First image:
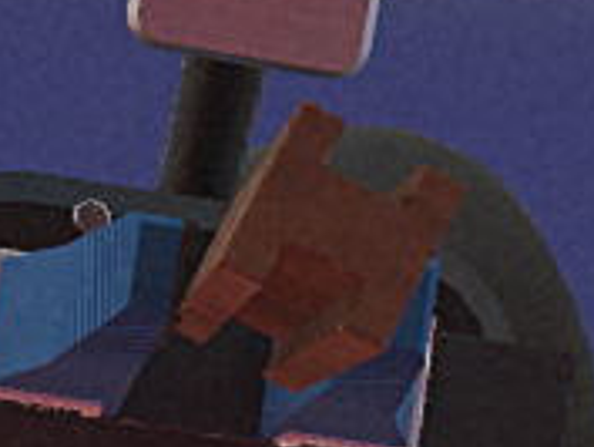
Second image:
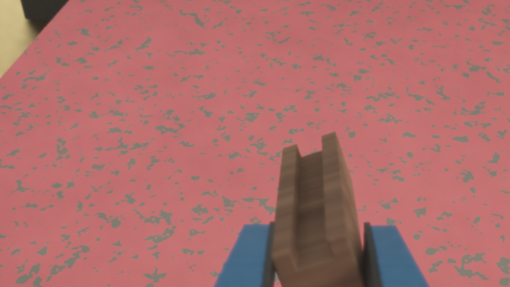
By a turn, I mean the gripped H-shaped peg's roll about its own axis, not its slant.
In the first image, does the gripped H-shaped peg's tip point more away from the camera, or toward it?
Toward
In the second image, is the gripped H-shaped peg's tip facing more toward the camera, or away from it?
Away
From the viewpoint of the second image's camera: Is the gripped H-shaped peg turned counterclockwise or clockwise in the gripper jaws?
Counterclockwise
